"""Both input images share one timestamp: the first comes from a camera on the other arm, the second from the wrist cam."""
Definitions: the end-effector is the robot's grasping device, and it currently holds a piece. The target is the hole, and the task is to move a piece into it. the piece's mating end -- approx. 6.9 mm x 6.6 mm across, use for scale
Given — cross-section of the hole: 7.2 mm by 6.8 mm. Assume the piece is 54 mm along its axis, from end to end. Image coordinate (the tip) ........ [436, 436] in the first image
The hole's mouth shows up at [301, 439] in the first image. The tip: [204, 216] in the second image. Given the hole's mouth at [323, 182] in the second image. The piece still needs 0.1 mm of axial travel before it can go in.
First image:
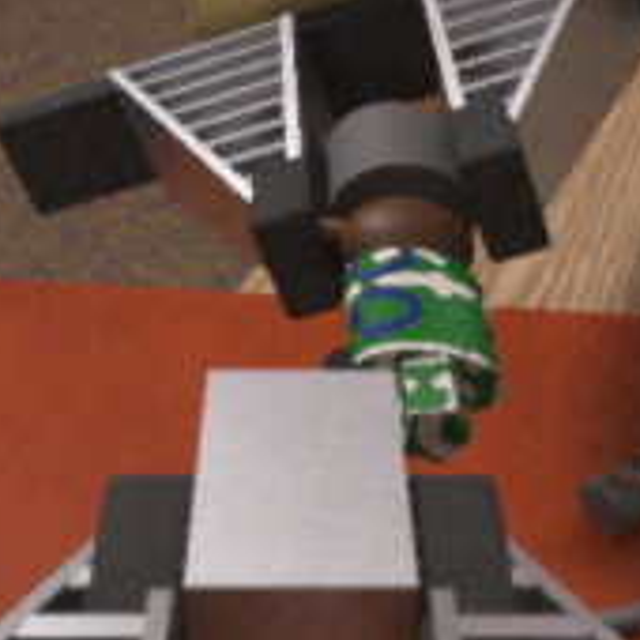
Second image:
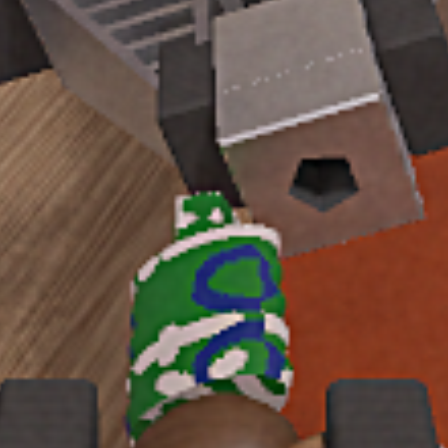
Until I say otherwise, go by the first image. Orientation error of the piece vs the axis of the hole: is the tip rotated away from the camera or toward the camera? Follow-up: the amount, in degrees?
0.0 degrees
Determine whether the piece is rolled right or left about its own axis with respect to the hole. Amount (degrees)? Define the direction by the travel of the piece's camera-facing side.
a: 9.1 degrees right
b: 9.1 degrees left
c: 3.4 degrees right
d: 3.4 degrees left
a
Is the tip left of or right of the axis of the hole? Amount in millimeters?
12.4 mm right
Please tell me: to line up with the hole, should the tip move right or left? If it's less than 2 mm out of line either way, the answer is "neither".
left
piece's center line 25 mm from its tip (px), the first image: [412, 279]
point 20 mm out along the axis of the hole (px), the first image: [301, 309]
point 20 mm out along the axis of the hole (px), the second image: [345, 329]
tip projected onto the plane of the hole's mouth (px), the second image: [204, 215]
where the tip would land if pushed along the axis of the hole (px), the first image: [436, 437]
